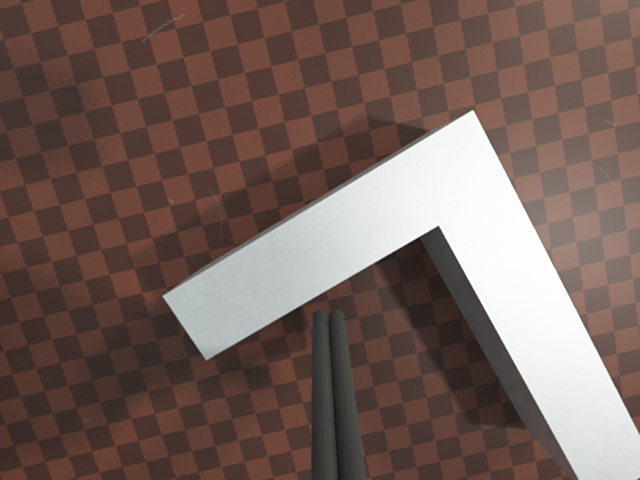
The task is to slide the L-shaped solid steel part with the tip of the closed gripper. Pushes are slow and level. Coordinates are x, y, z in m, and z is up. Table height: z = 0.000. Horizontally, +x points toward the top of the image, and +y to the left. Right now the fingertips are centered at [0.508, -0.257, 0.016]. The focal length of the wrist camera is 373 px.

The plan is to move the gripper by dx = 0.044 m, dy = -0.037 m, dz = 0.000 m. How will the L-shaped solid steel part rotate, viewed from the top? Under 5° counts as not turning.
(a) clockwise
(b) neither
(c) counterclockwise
a

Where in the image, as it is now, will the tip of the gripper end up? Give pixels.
[457, 192]

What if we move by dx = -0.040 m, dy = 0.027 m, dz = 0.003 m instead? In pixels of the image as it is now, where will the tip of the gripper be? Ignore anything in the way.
[239, 472]

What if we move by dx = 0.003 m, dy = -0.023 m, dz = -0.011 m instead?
[395, 318]
